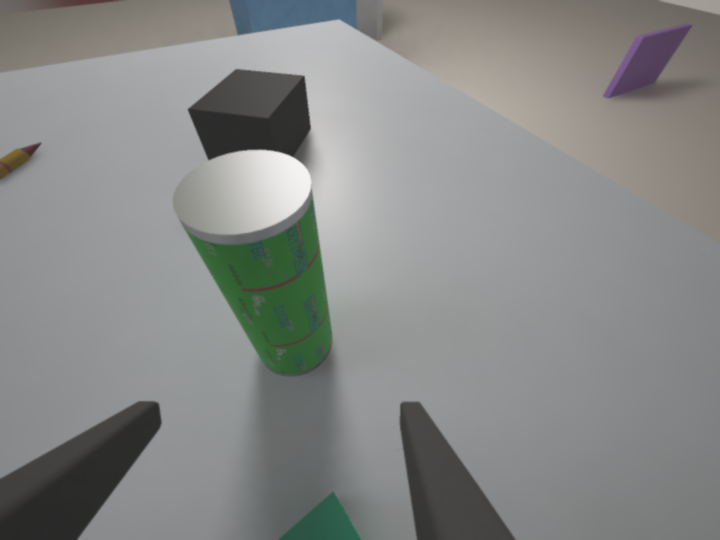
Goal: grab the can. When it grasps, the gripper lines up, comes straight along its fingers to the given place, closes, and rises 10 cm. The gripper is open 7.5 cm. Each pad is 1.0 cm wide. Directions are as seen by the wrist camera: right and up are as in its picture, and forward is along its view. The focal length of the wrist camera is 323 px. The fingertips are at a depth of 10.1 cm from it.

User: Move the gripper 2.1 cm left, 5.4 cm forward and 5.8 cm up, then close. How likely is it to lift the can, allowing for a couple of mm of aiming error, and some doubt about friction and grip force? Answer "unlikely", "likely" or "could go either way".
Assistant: likely
